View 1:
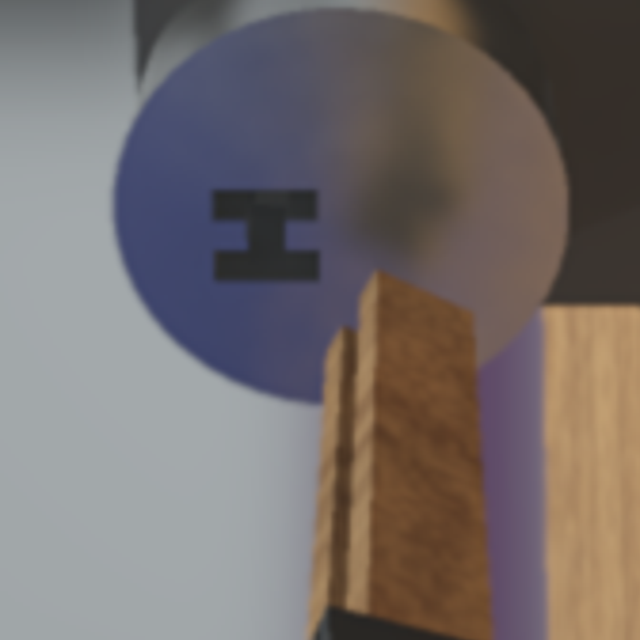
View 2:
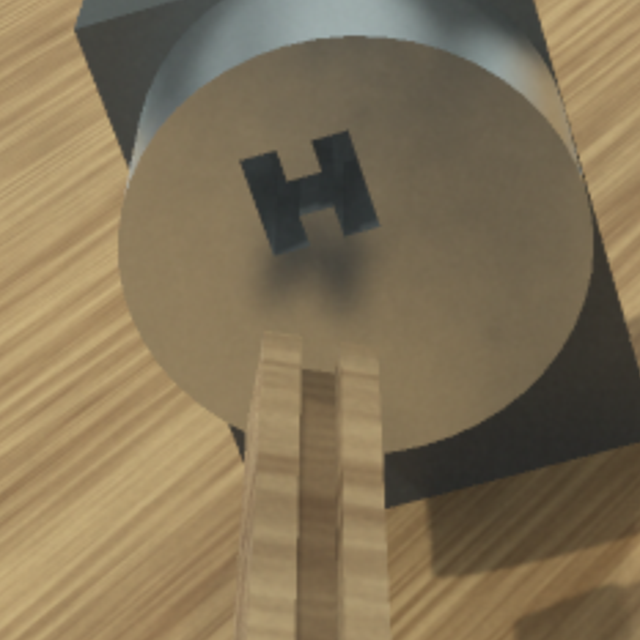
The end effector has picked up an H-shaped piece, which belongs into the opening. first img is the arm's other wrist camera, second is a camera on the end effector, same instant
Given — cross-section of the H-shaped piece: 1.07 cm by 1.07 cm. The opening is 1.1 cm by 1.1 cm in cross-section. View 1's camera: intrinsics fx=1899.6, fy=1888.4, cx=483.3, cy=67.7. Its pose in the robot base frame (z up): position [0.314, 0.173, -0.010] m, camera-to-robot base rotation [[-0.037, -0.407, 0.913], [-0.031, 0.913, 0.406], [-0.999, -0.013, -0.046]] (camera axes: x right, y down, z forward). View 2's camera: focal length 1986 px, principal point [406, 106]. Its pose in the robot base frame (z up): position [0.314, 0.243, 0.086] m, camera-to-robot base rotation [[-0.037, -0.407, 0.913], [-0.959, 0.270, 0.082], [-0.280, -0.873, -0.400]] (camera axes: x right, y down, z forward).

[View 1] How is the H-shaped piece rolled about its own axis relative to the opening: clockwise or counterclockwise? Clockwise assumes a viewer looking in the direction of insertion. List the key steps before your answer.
Across its tip, its midline runs from [357, 309] to [442, 347]
Matched to the opening, that would run from [351, 328] to [448, 329]
So it's rolled about 27° clockwise
So: clockwise

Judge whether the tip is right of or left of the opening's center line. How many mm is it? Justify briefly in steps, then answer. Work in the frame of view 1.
Tip at [400, 328], opening at [265, 235]
Gap along the axis ≈ 11.3 mm
Pushed straight in, it lands at [400, 271]
Its miss has a component of 136.9 px right
Scale that way ≈ 9.63 px/mm
Offset = 136.9 / 9.63 = 14.2 mm
So: 14.2 mm right

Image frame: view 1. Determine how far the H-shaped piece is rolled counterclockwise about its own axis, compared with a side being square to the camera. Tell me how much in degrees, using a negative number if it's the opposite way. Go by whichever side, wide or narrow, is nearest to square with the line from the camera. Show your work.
Across its tip, its midline runs from [357, 309] to [442, 347]
Square to the camera, that would run from [351, 328] to [448, 328]
So it's rolled about 28° clockwise
So: -28

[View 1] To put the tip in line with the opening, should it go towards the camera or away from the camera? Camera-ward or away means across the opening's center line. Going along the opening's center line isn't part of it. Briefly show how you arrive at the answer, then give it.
View 1: tip at [400, 328], opening at [265, 235]
View 2: tip at [311, 383], opening at [310, 194]
Let g be the gap along the axis, d the offset away from view 1's camera, and s the offset to the right in view 1
s ≈ 14.2 mm
In view 1 it looks 7.5 mm out along the axis: 0.49 g + 0.87 d - 0.06 s = 7.5
In view 2 it looks 0.4 mm across the axis (right is positive): -0.97 d + 0.25 s = 0.4
Solving: g = 11.3 mm, d = 3.2 mm
So: towards
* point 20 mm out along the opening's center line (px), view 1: [251, 339]
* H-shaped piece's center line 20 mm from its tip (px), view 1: [399, 447]
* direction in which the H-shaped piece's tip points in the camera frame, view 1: [-0.04, -0.41, 0.91]
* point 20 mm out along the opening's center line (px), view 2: [308, 295]
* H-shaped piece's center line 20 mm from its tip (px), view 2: [310, 508]
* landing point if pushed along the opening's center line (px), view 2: [312, 323]
